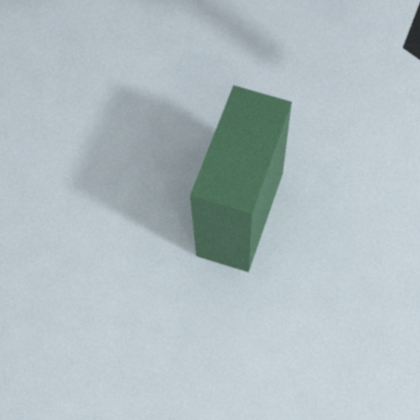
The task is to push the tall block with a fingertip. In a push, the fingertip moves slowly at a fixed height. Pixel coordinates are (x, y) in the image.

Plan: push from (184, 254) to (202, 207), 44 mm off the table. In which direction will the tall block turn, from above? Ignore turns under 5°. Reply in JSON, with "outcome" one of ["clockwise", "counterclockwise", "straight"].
{"outcome": "clockwise"}
